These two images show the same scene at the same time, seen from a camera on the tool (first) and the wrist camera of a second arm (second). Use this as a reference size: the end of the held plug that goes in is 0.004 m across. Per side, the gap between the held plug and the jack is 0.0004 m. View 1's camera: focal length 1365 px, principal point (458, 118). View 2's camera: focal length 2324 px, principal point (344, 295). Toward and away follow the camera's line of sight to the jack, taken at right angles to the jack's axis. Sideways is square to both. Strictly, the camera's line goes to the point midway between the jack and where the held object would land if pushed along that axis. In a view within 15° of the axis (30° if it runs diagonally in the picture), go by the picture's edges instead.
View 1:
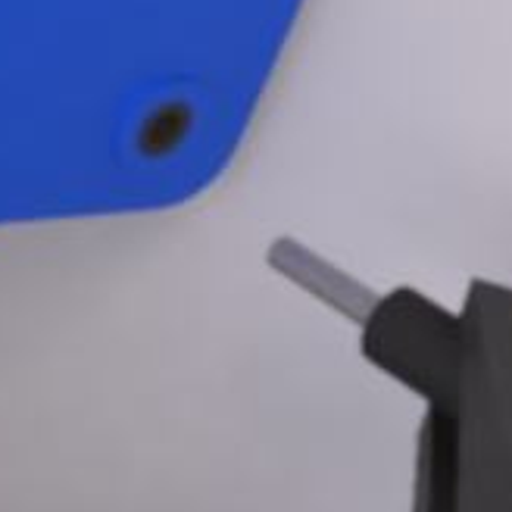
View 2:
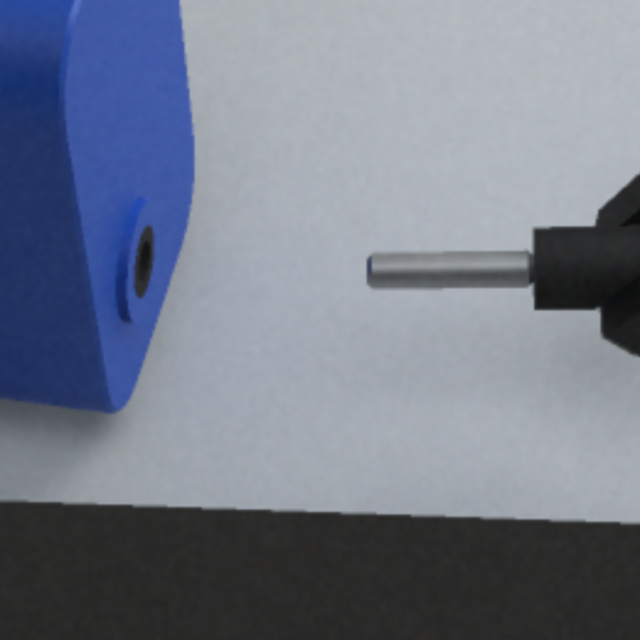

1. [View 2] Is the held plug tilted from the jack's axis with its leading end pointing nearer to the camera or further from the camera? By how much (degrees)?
nearer, 5°
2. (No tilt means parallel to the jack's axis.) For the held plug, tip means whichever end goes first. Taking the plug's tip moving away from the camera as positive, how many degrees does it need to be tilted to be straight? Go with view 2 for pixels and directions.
5°
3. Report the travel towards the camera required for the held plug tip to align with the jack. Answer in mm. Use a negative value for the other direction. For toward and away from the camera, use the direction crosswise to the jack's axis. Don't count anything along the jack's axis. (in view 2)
-2.4
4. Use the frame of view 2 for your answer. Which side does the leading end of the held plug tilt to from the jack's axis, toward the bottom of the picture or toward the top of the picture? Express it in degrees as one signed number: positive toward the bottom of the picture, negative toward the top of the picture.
8
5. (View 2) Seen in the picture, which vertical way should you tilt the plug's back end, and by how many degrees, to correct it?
Down, 8°
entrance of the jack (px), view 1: (164, 129)
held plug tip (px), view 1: (276, 249)
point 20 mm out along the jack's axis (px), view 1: (266, 220)
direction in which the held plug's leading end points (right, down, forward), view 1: [-0.74, -0.39, 0.54]
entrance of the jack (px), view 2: (144, 261)
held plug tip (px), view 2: (367, 271)
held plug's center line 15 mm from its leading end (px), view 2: (505, 269)
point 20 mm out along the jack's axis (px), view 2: (320, 283)
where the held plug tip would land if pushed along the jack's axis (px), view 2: (141, 243)
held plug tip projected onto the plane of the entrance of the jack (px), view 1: (145, 130)
